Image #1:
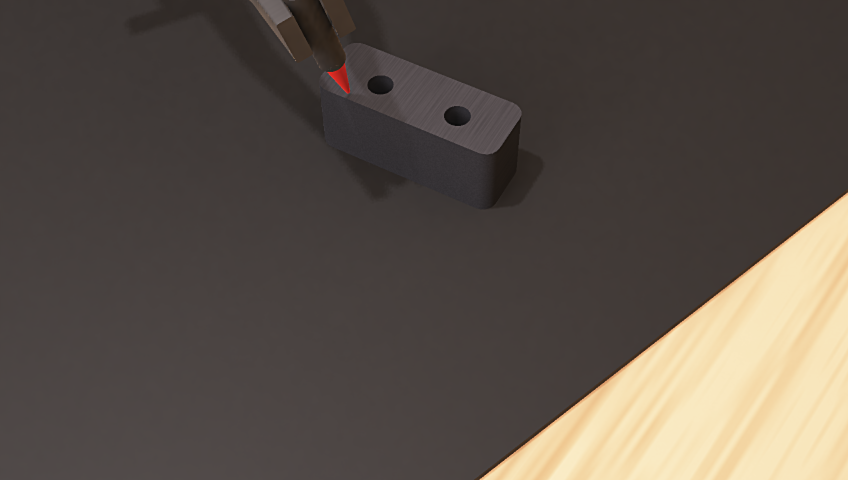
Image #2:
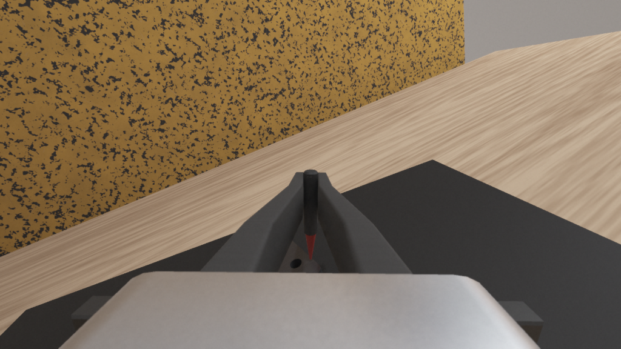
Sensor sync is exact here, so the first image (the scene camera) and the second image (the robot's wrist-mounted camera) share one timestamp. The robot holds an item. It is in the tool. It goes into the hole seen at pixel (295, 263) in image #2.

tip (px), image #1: [348, 91]
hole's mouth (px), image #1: [380, 84]
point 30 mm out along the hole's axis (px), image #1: [376, 7]
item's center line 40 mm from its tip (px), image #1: [311, 19]
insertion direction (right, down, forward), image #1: [0.00, 0.59, 0.80]
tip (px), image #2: [310, 258]
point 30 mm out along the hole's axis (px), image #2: [280, 225]
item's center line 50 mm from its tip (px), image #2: [310, 182]
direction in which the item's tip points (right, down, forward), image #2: [0.00, 0.96, 0.28]
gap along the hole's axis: 2 mm
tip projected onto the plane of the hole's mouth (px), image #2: [311, 260]
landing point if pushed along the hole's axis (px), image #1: [348, 95]

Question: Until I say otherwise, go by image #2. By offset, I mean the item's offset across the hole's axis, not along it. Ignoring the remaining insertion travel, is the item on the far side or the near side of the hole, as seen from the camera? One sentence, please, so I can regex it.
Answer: It is on the near side.

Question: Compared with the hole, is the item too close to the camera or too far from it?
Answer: Too close

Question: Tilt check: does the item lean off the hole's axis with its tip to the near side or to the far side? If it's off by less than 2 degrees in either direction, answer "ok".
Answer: near side

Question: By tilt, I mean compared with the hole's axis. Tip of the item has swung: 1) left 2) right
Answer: 1

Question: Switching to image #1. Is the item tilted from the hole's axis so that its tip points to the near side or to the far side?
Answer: far side

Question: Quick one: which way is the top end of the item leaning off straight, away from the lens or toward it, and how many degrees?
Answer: Toward the lens, 15°
